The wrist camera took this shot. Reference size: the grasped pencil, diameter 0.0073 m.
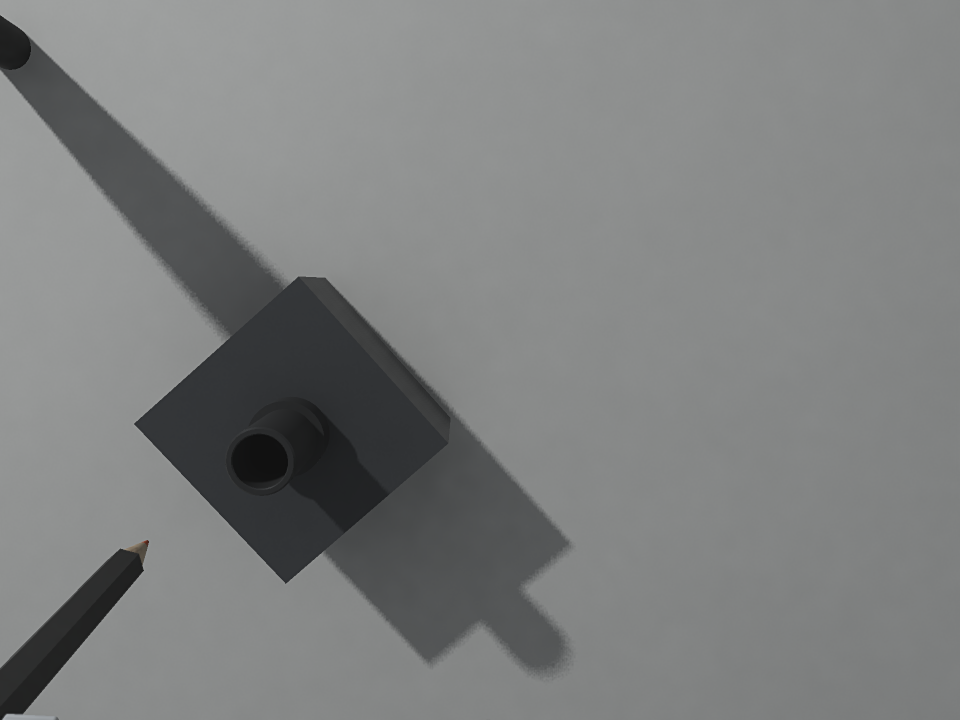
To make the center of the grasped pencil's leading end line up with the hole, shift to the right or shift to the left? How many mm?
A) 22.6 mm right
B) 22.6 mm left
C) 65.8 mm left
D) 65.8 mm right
A

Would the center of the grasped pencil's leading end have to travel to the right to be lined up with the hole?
yes

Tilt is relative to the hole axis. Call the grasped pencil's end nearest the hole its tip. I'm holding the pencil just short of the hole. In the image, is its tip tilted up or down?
Up

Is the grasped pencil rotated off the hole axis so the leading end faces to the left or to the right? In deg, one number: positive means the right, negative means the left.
-4

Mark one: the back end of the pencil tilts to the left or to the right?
right

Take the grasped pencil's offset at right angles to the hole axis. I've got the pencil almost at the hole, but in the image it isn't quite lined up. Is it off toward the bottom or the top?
bottom

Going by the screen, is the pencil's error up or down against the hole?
The error is down on the screen.

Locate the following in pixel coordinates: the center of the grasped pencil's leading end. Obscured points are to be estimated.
(147, 541)

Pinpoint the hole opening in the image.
(259, 461)

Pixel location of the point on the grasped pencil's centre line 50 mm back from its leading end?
(21, 678)

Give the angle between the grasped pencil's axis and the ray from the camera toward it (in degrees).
29°

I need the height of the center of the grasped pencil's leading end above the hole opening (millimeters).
6.7 mm

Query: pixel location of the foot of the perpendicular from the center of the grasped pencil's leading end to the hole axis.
(250, 469)
